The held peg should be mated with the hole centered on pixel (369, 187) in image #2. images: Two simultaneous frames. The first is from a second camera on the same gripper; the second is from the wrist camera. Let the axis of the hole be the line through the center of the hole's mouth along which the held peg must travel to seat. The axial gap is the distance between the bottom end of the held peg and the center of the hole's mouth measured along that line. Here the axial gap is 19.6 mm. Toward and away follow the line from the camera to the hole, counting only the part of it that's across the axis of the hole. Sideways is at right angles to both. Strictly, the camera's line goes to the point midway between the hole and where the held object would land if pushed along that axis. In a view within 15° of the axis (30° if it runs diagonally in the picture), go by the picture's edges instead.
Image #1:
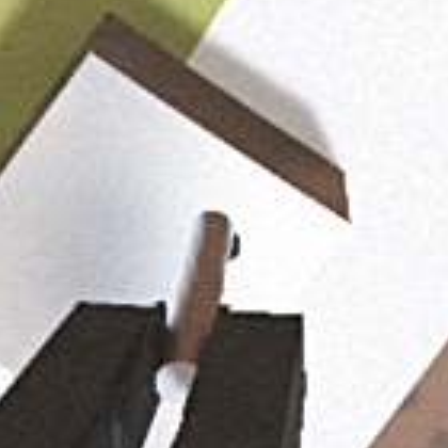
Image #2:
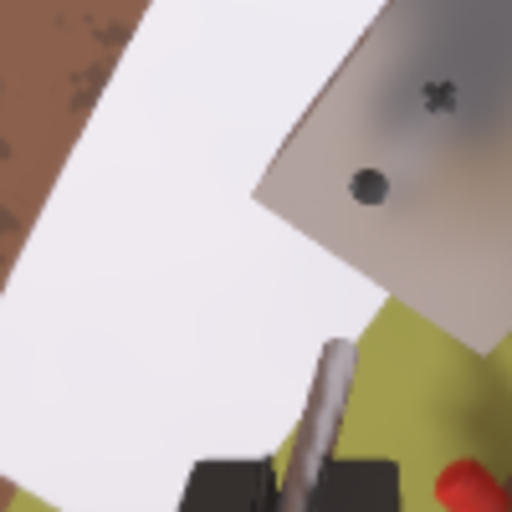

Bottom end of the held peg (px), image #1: (212, 228)
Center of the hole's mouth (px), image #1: (220, 244)
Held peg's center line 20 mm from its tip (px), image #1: (195, 318)
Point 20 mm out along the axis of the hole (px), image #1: (215, 323)
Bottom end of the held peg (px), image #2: (340, 353)
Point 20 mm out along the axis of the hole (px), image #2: (335, 270)
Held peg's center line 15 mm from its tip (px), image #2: (318, 434)
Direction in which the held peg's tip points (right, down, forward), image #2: [0.04, -0.42, 0.91]
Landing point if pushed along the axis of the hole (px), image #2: (371, 265)
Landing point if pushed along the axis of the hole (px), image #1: (219, 158)
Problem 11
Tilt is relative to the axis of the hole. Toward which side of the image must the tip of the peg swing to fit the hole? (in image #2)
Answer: Right
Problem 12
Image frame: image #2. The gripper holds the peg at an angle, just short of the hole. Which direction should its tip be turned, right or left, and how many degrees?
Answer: Right, 2.4 degrees
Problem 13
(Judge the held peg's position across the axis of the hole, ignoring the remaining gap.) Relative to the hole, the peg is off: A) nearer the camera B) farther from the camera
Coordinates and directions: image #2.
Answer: B
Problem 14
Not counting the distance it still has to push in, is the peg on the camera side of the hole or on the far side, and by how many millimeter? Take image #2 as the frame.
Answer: On the far side, 10 mm.
